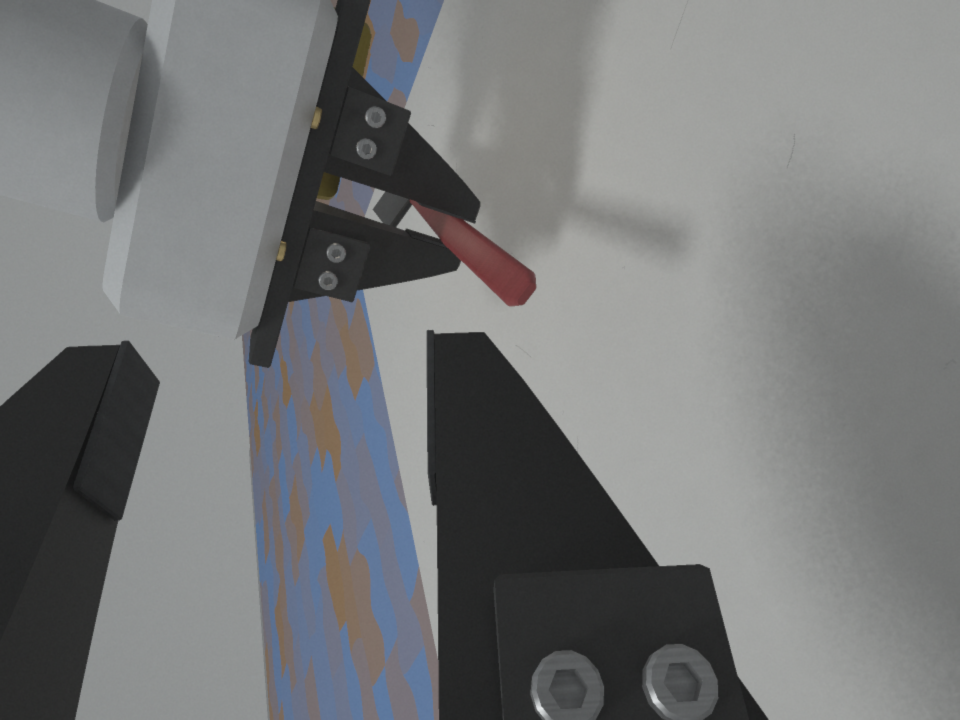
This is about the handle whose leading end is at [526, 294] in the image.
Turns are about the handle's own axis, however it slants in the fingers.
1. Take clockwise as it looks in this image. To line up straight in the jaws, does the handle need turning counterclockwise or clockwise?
counterclockwise

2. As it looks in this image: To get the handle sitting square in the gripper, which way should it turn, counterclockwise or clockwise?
counterclockwise

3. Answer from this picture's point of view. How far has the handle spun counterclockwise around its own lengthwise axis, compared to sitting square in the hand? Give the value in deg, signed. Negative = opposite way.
-18

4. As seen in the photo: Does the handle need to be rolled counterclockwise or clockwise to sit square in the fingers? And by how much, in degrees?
counterclockwise, 18°
